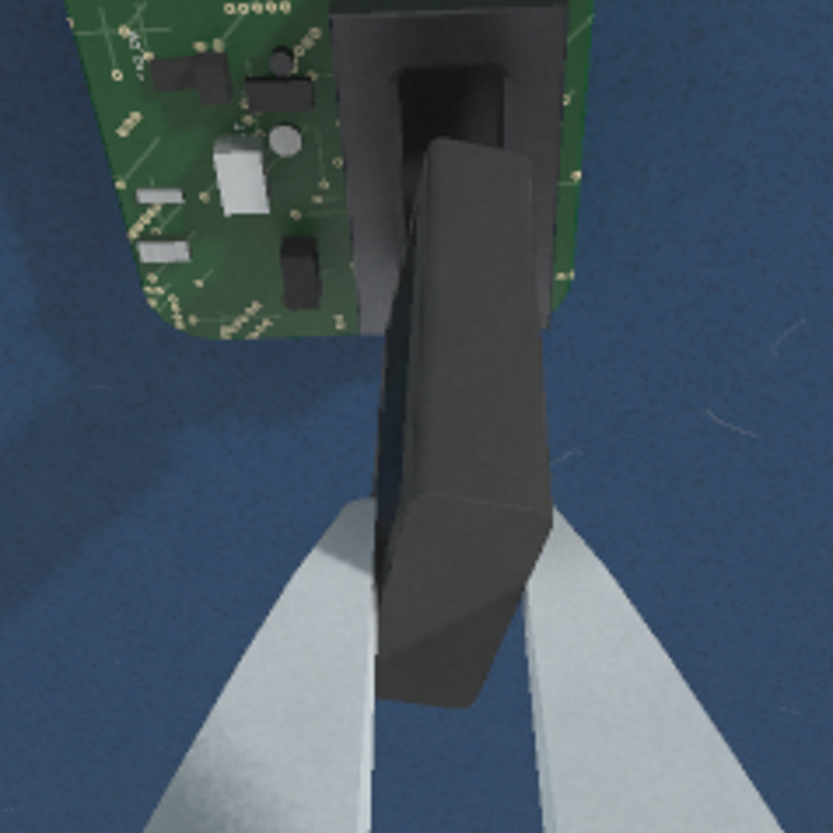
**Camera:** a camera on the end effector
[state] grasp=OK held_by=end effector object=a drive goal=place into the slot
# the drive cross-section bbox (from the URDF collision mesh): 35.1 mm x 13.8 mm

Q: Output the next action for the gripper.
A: Tilt the drive's rear end 2.2° right, pivoting on its tip. Turn it 13.5° counterclockwise, as seen from its rear end. Move the drive 3.9 mm toward the camera. Then push it straight in.
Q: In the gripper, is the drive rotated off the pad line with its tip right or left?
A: right
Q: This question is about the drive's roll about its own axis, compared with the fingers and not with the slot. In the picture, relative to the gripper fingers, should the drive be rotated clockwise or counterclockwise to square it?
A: It should be rotated counterclockwise.
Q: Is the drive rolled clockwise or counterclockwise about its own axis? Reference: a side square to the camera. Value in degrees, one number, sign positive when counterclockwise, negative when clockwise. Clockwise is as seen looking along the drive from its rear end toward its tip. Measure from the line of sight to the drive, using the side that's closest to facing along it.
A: -11.6
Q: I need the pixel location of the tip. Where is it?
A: [452, 256]
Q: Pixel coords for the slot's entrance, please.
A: [452, 191]
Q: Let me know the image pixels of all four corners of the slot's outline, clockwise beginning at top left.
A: [394, 74], [505, 70], [501, 291], [407, 294]
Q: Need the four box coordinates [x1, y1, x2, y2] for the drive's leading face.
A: [382, 134, 533, 358]
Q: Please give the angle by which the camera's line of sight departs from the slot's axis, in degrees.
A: 32.0°
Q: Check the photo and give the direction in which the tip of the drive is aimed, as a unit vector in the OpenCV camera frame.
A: [0.03, -0.74, 0.68]
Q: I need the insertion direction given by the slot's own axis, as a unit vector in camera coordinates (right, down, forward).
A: [-0.01, -0.74, 0.68]
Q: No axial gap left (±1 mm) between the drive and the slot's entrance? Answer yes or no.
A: no
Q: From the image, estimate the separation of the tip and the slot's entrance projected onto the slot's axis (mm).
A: 10.3 mm
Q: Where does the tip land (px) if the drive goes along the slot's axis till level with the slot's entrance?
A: [450, 214]
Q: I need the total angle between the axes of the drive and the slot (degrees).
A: 2.2°
